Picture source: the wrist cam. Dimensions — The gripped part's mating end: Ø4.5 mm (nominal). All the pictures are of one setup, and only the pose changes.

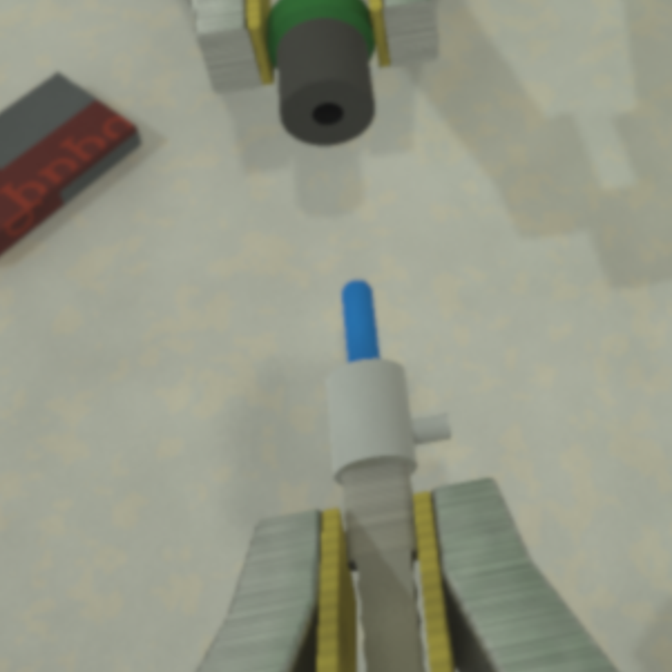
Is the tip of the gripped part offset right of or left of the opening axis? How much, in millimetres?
1.7 mm right
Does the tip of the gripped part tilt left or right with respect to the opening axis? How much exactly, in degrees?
0.2° left
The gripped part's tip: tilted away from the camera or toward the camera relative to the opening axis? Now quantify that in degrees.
7.9° toward
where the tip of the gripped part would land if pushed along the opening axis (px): (341, 137)

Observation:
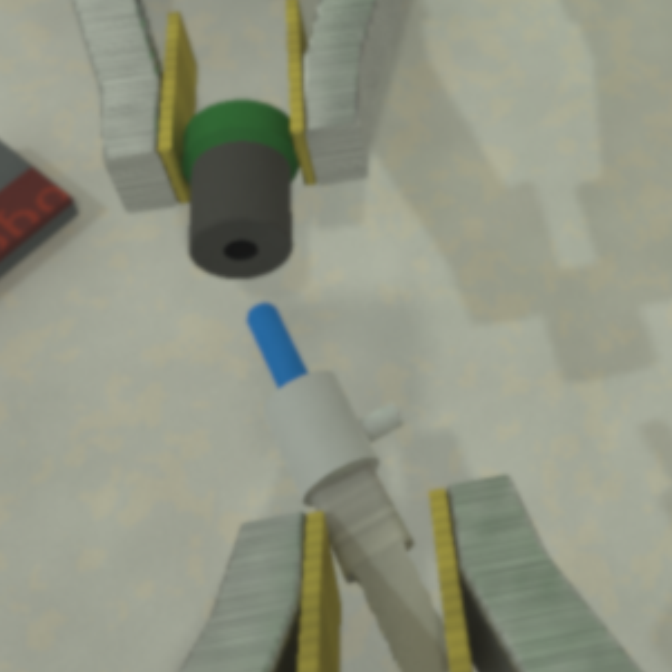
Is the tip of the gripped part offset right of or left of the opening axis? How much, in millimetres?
2.5 mm right
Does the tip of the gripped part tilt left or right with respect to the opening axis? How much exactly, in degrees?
21.8° left
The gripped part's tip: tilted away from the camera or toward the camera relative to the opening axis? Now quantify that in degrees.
4.4° toward
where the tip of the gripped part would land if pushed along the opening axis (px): (258, 241)

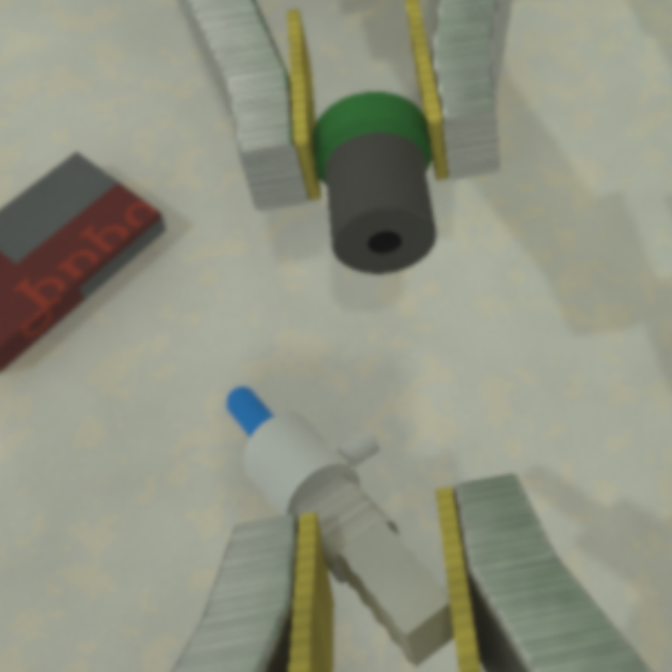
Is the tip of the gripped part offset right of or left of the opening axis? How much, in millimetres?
22.6 mm left
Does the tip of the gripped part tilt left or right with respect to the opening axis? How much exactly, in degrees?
25.4° left
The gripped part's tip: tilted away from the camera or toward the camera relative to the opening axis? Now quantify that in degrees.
22.2° away
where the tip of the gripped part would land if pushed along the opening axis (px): (237, 345)

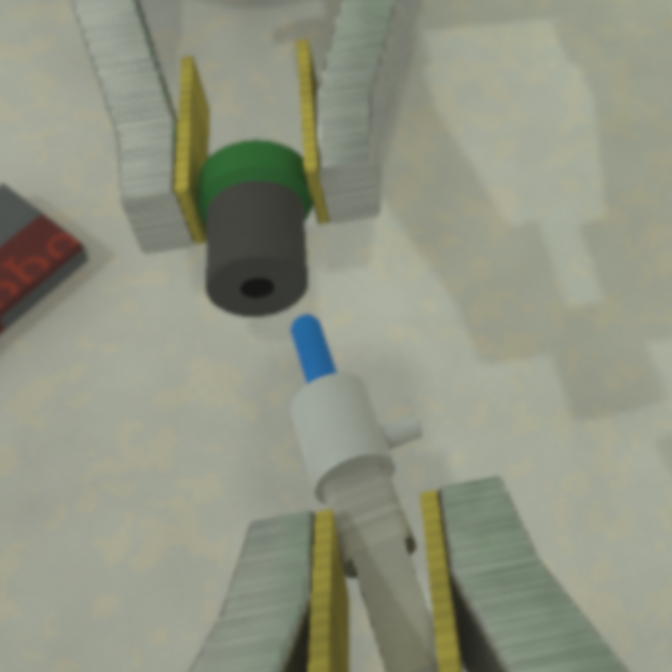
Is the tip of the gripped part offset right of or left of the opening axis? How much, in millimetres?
6.5 mm right
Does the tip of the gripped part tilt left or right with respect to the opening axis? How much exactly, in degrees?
11.3° left
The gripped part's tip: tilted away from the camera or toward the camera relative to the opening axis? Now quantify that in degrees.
3.8° away
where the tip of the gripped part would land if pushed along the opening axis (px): (301, 282)

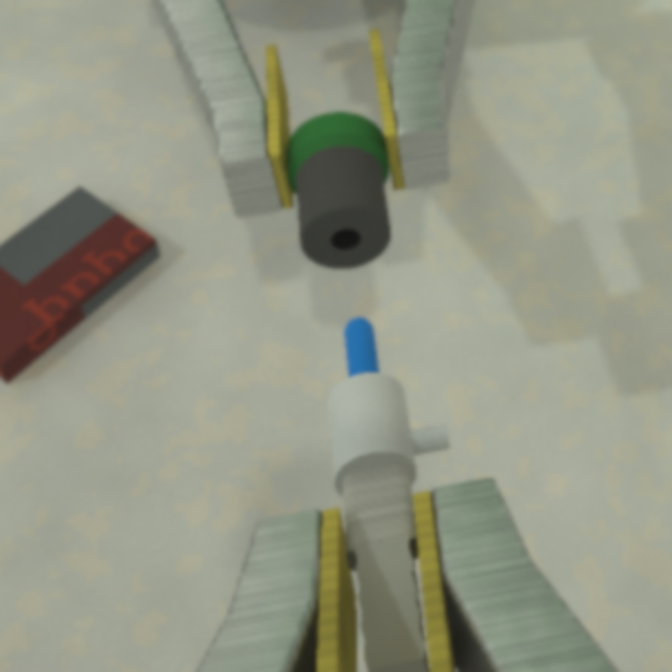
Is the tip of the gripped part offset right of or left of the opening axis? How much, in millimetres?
0.5 mm right
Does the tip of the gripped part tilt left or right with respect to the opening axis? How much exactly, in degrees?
0.3° left
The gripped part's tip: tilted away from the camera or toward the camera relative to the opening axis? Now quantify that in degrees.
4.5° away
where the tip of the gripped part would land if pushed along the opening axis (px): (347, 223)

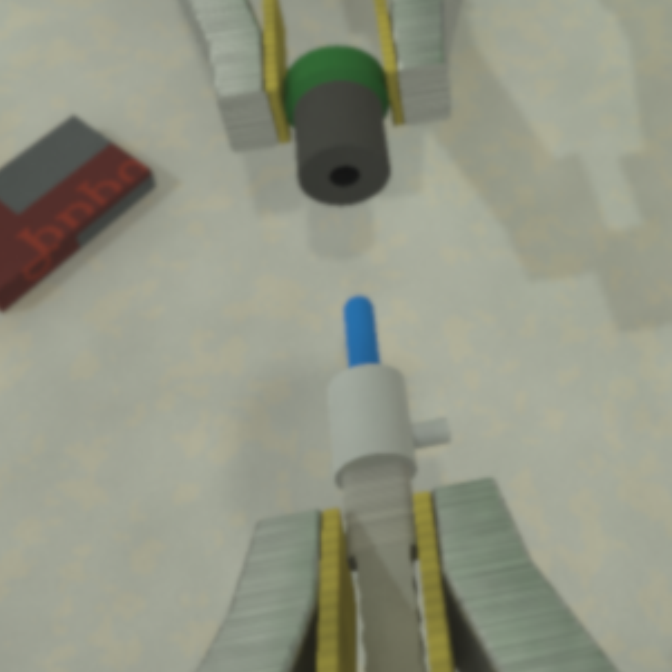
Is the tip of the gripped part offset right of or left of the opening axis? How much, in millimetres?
0.1 mm right
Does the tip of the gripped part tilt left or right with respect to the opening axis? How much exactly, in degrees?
0.2° left
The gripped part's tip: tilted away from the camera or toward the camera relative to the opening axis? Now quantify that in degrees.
0.3° toward
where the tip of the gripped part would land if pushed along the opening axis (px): (345, 176)

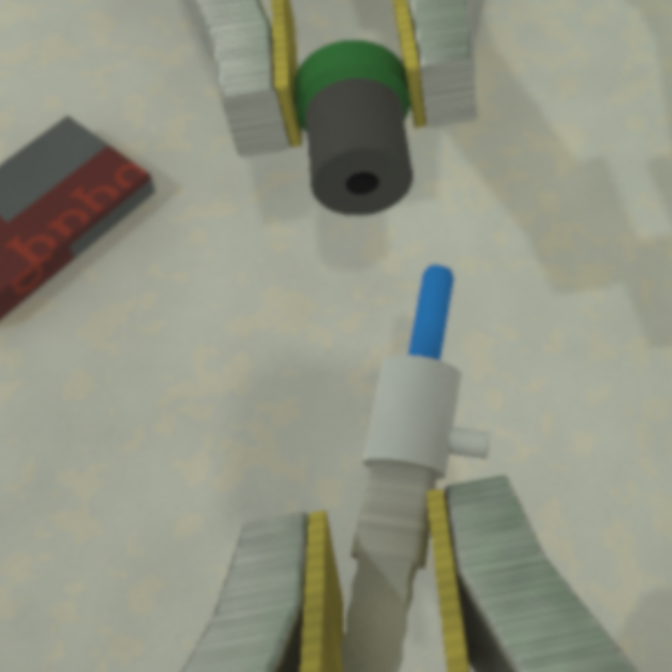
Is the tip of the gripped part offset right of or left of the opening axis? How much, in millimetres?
9.2 mm right
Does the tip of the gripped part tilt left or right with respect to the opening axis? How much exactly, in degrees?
18.2° right
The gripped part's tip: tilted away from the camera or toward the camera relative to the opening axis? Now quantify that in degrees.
16.6° toward
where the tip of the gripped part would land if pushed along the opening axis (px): (424, 182)

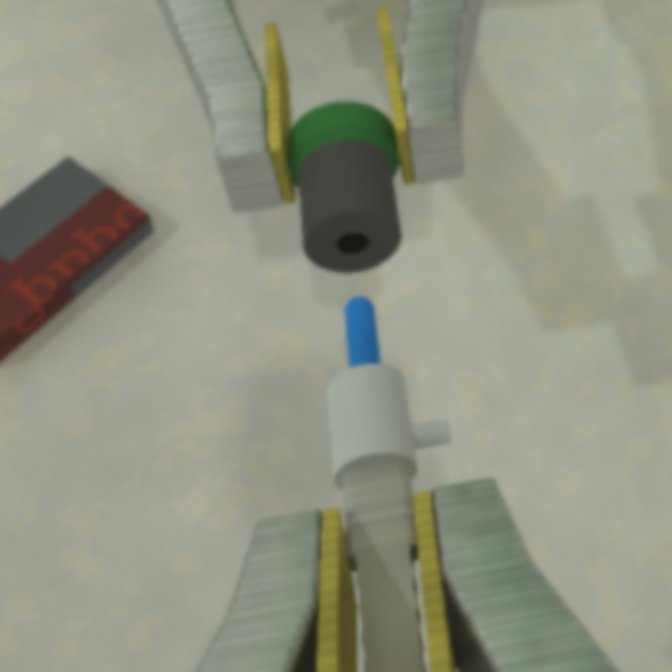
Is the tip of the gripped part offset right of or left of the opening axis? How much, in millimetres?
0.0 mm
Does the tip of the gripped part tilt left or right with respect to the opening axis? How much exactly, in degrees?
0.0°
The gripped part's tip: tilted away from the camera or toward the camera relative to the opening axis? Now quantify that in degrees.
0.0°
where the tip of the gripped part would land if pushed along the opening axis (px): (352, 243)
